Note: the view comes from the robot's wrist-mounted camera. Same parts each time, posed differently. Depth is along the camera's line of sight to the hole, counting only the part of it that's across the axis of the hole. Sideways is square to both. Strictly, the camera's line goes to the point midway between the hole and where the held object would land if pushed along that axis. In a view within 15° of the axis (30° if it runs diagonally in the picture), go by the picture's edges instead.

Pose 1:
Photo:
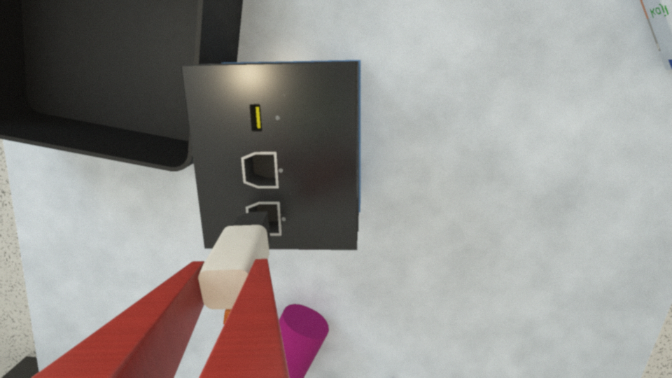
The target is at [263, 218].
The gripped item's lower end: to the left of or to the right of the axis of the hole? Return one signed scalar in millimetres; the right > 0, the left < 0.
-2.5

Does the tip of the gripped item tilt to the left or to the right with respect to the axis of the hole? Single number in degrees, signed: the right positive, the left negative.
-3

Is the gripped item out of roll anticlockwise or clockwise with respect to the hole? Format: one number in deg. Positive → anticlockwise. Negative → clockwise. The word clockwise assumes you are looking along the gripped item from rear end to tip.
2

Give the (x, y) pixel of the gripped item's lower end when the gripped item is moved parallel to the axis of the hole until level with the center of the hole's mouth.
[258, 219]

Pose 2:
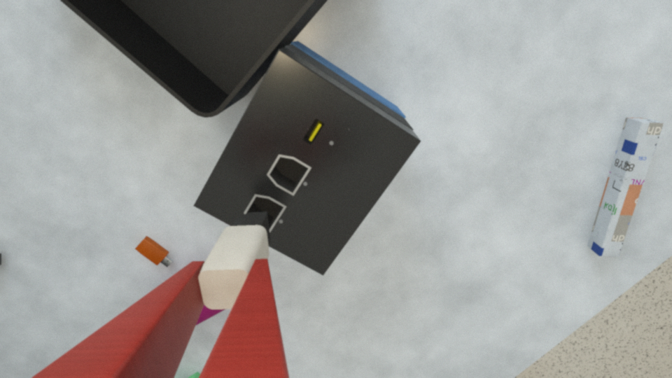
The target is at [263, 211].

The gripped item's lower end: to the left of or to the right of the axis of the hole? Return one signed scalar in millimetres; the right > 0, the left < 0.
-1.6

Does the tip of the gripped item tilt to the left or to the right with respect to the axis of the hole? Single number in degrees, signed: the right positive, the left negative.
0

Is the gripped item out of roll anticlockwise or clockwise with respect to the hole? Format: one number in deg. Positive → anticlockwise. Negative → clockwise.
35

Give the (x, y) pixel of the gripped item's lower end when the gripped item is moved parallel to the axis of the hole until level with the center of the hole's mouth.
[260, 211]

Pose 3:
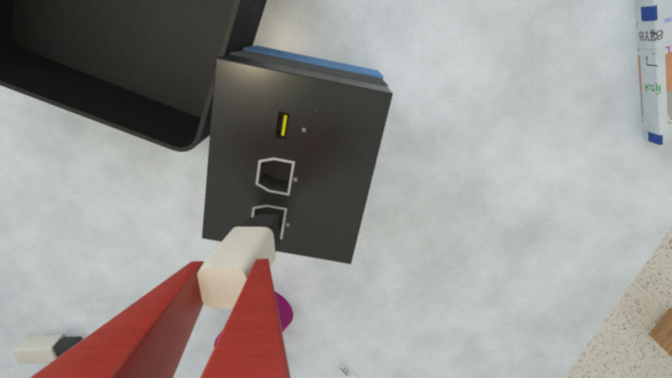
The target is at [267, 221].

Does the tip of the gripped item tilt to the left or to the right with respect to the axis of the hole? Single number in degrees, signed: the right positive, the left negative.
7

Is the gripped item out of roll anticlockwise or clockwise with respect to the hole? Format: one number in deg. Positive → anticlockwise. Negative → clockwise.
14

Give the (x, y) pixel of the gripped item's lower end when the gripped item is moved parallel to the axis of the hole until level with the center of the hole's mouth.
[268, 218]

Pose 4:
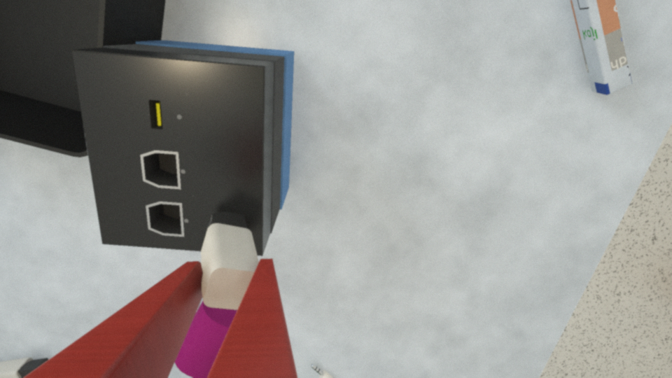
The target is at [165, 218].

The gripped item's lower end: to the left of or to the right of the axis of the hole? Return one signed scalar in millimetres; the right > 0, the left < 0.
24.0

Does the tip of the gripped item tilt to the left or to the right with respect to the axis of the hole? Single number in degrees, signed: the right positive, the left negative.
-15

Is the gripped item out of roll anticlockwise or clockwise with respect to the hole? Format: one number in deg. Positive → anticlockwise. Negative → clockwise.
-16

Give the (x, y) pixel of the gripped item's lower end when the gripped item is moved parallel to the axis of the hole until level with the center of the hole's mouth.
[226, 223]

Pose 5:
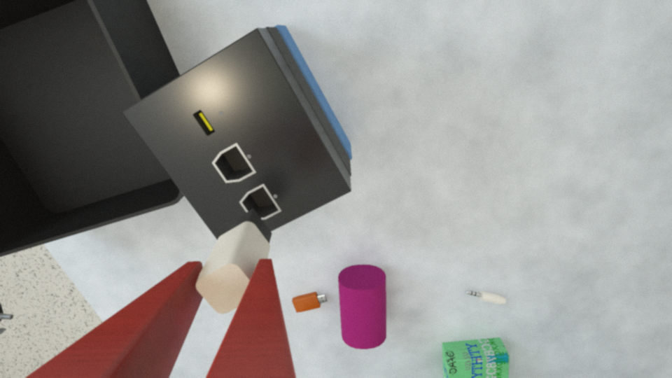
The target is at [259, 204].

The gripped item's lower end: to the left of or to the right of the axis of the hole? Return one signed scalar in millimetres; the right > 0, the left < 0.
0.9

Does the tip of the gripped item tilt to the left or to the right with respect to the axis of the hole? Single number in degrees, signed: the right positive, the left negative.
-2

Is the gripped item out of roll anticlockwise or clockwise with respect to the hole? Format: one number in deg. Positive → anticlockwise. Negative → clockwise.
2

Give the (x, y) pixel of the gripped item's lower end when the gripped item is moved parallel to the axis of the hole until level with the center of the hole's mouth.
[259, 207]

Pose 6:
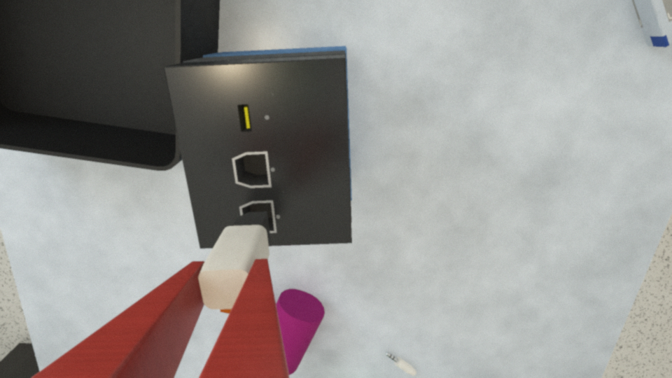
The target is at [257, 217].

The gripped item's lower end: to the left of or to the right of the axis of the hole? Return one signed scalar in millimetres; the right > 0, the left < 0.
0.0

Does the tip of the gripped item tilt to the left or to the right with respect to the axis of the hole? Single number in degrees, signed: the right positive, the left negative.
0

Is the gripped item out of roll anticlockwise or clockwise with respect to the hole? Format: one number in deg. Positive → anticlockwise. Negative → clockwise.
0

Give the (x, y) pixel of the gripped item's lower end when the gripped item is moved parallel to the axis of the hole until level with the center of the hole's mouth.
[257, 217]
